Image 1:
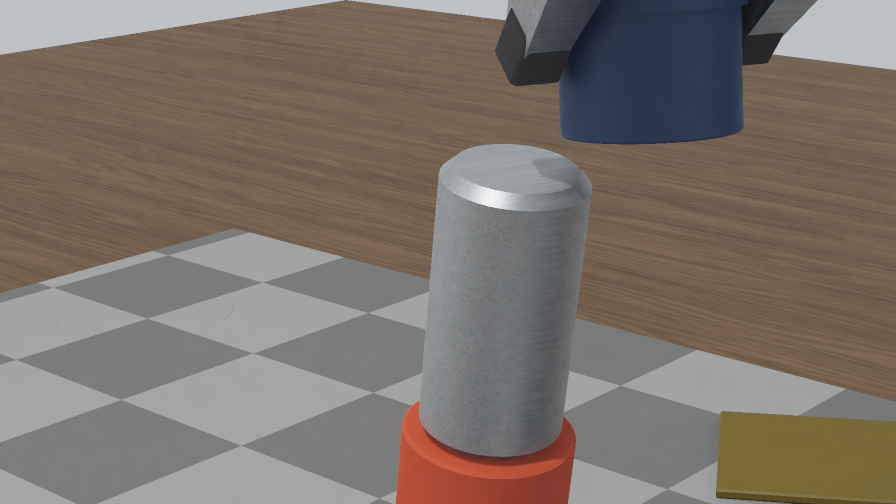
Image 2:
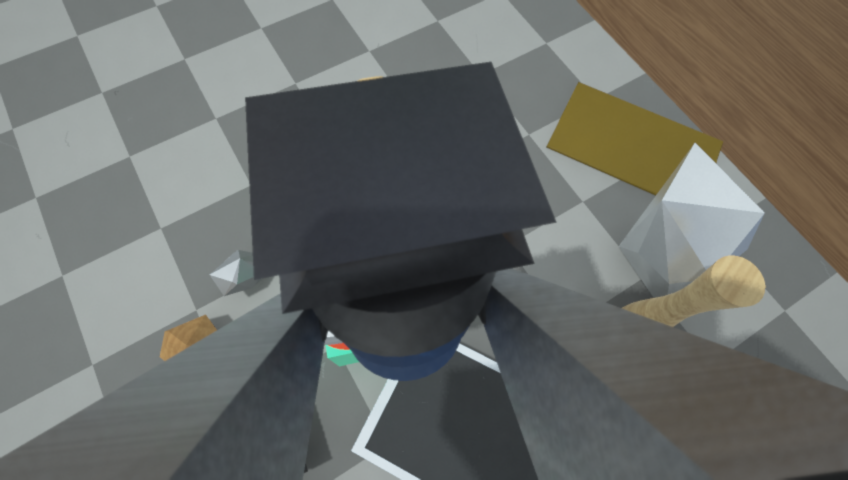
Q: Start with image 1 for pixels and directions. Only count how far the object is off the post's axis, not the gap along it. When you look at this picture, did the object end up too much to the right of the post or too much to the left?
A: right
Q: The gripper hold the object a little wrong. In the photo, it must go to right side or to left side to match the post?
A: Left side
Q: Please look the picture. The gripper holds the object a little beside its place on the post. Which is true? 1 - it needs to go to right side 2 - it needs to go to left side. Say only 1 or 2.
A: 2
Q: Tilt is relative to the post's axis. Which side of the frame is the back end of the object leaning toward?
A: Left
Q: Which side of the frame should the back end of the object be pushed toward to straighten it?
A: Right
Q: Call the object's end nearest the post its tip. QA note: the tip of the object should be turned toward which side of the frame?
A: Left
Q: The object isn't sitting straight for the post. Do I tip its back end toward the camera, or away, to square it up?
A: Toward
